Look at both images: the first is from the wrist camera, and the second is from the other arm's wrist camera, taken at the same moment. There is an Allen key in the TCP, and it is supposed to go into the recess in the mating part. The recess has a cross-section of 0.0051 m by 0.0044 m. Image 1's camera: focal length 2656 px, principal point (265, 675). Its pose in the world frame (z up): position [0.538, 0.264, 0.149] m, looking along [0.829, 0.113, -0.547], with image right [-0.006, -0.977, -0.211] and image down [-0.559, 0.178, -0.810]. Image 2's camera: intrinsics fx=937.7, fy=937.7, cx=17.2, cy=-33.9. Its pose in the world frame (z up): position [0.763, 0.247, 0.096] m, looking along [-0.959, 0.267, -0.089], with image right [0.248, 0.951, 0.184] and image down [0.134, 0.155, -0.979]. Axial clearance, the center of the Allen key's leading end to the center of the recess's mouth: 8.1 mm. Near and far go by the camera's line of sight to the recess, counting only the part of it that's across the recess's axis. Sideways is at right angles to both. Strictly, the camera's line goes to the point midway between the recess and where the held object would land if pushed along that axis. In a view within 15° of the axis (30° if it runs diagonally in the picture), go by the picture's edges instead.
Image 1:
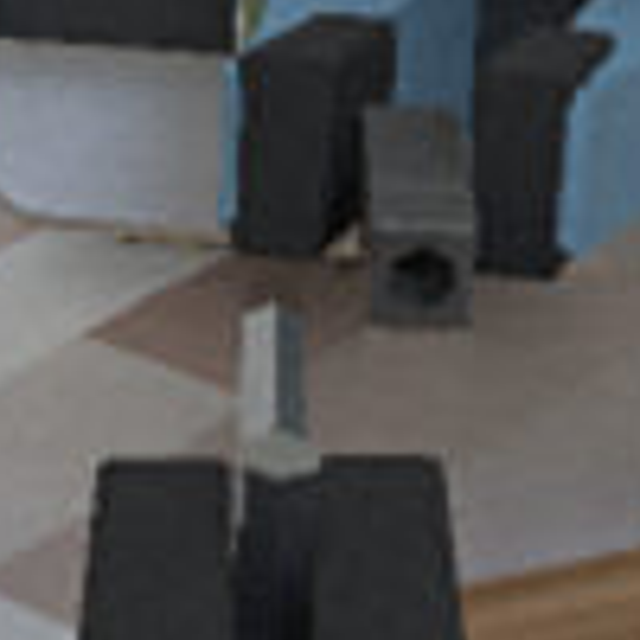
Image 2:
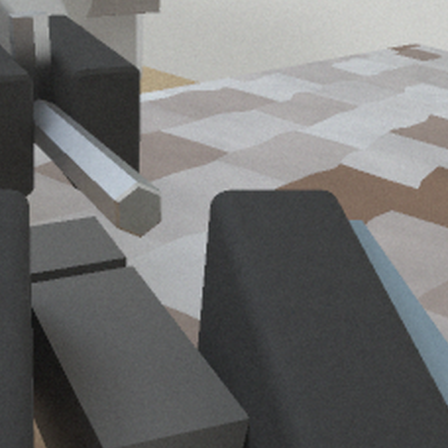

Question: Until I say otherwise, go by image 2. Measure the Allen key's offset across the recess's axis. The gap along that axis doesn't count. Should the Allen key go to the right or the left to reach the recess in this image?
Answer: The left
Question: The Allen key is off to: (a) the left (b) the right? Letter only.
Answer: b
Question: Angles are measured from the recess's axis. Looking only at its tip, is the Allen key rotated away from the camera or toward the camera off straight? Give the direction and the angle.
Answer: Toward the camera, 4°
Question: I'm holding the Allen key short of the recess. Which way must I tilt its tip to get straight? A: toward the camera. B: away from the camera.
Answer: B
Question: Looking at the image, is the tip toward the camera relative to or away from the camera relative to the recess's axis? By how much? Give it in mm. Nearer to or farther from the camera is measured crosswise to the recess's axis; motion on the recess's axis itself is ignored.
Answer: away, 5.7 mm
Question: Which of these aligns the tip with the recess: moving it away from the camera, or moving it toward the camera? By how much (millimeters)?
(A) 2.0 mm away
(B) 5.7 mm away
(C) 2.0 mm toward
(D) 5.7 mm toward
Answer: D
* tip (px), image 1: (273, 332)
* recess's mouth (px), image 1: (421, 279)
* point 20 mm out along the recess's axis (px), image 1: (437, 411)
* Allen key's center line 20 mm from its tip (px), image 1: (271, 499)
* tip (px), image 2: (140, 211)
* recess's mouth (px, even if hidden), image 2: (46, 274)
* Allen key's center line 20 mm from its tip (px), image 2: (69, 145)
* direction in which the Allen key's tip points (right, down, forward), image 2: [0.23, 0.08, -0.97]
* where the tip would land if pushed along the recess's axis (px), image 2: (181, 257)
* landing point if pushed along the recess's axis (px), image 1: (272, 281)
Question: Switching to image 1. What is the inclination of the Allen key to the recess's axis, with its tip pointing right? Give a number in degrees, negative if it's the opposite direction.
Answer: 1
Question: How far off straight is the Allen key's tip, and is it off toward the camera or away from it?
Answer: 5°, toward the camera
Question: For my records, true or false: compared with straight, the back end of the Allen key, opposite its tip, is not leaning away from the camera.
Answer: False
